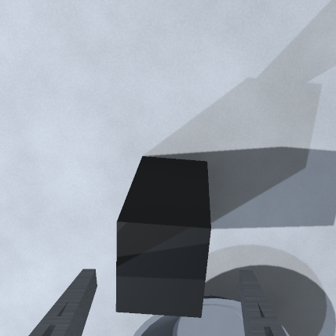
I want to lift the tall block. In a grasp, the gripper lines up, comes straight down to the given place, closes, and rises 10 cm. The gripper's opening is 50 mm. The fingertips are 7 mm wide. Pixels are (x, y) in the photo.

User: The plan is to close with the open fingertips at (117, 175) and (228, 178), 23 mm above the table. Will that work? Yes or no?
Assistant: Yes
